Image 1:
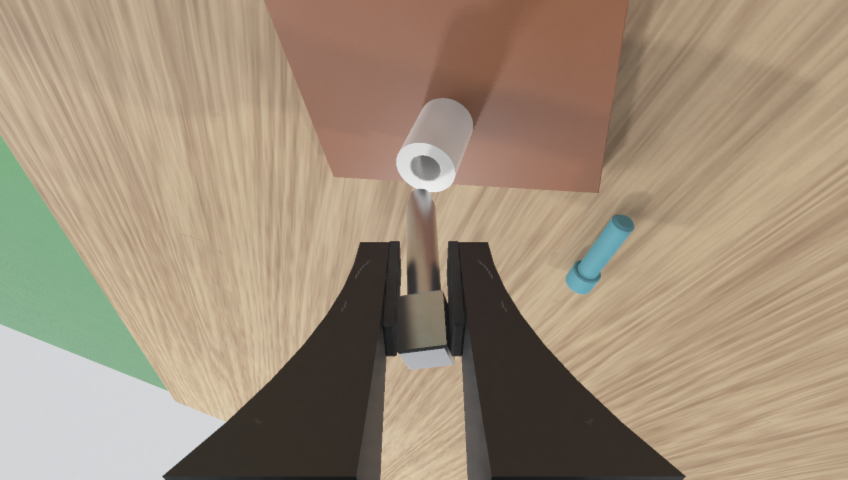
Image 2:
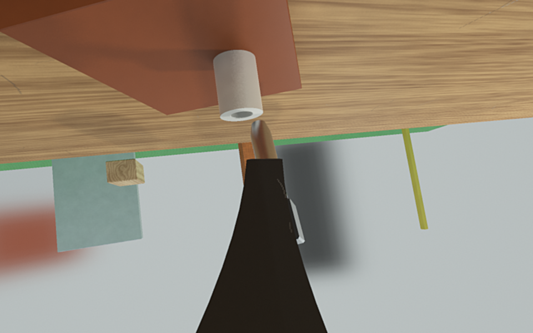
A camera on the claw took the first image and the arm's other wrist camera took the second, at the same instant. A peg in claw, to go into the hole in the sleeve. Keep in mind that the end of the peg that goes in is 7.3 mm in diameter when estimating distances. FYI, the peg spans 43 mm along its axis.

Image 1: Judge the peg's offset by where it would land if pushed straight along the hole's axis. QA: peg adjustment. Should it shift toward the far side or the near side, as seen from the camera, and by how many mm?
Near side, 5 mm

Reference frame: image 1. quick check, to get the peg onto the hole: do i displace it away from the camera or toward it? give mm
toward the camera, 5 mm

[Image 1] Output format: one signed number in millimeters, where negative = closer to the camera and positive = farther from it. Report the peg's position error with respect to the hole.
5

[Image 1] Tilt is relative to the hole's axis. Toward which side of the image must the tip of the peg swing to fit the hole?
Right
